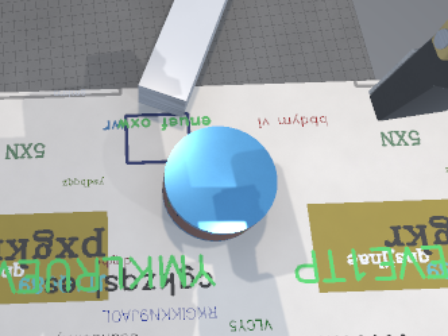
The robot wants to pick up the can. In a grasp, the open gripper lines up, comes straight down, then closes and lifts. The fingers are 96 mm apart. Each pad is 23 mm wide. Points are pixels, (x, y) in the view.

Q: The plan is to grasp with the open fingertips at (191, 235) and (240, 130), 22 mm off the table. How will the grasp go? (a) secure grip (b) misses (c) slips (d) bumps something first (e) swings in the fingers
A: a
